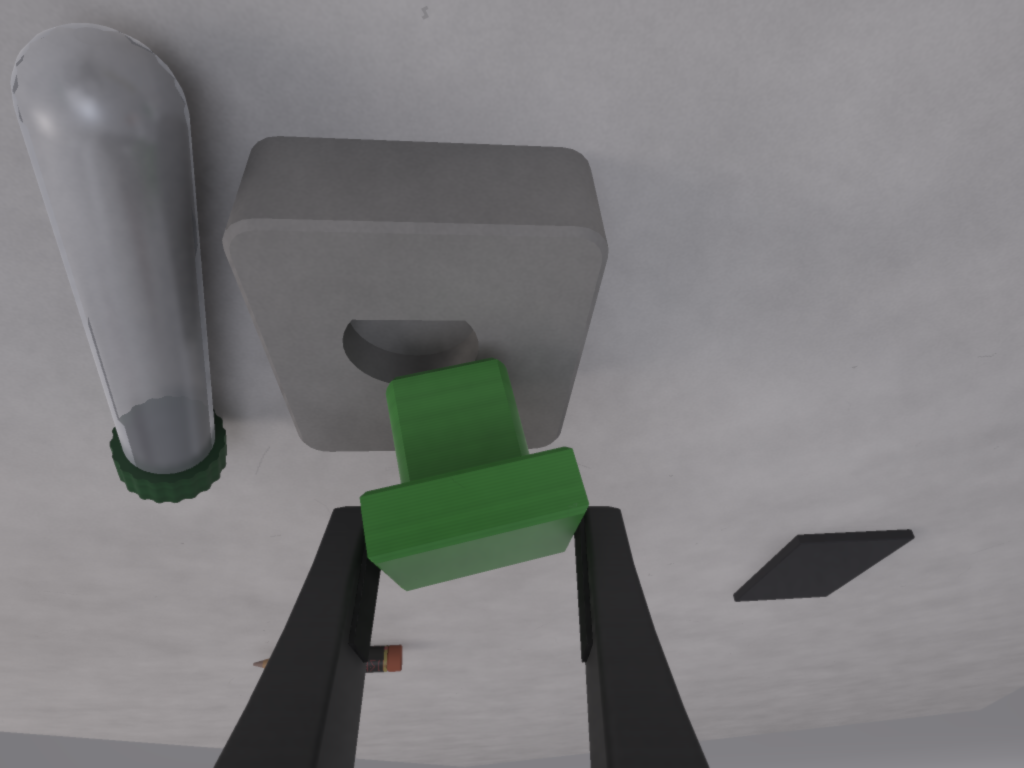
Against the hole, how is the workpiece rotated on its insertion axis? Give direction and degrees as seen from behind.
Anticlockwise 5°

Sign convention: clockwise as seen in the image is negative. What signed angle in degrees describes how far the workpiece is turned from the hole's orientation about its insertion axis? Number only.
5

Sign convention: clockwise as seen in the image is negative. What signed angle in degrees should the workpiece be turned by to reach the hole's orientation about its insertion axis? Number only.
-5

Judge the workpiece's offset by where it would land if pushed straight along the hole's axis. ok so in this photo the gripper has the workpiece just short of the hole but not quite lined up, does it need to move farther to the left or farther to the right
farther to the left

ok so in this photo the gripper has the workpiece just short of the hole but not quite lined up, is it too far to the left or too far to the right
too far to the right

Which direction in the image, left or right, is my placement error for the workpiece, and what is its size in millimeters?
Right, 7.3 mm

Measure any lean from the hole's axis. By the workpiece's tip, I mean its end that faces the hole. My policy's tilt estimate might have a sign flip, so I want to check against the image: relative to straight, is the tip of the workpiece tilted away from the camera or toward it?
The tip is tilted toward the camera.

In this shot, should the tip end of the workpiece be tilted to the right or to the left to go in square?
It should be tilted to the right.

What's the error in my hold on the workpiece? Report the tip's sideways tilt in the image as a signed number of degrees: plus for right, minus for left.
-11°

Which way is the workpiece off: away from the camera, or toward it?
away

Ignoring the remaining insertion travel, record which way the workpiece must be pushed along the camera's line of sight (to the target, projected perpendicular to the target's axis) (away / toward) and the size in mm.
Toward, 2.8 mm
